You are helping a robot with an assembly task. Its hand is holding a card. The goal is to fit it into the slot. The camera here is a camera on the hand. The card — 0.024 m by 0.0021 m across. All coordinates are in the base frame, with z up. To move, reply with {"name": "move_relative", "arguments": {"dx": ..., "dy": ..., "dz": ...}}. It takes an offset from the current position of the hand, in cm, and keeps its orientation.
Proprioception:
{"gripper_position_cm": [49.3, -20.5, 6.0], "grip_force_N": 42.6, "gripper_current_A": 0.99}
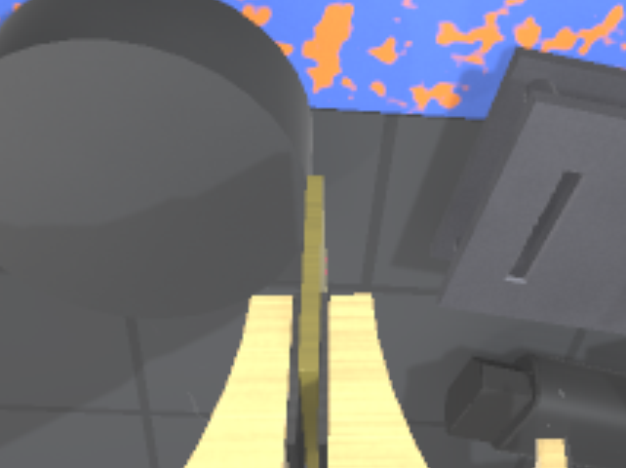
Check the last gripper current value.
0.99 A
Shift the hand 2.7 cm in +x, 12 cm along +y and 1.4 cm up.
{"name": "move_relative", "arguments": {"dx": 2.7, "dy": 12.0, "dz": 1.4}}
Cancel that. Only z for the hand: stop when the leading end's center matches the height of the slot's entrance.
{"name": "move_relative", "arguments": {"dx": 0.0, "dy": 0.0, "dz": -1.3}}
